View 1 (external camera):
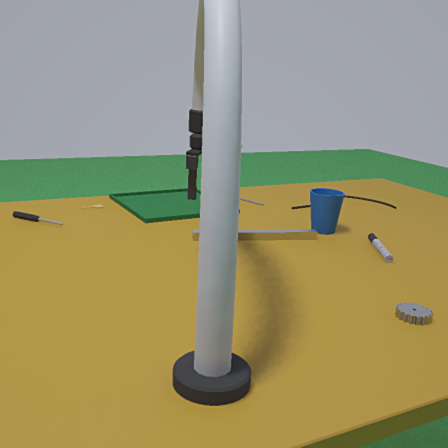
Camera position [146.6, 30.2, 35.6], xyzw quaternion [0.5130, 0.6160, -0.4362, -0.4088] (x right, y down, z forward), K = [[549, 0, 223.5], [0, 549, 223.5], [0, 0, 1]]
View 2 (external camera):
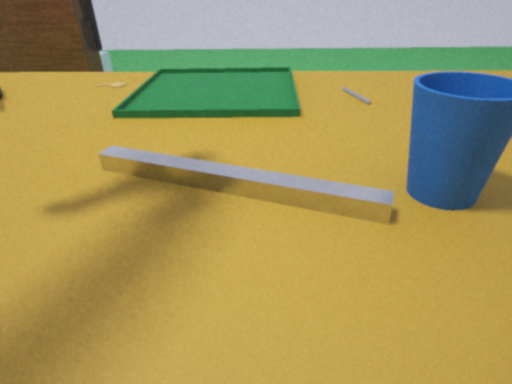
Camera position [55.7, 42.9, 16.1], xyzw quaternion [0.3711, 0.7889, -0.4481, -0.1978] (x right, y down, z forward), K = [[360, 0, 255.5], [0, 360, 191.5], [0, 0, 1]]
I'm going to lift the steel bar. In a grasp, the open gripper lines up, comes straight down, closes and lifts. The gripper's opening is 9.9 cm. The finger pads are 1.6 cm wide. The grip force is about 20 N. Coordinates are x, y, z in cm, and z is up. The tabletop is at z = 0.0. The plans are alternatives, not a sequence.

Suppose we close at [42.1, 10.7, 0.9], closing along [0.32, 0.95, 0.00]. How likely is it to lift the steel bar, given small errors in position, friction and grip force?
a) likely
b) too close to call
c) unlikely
c

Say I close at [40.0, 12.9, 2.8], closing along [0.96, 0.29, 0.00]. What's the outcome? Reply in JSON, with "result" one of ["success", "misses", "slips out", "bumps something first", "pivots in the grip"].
{"result": "misses"}
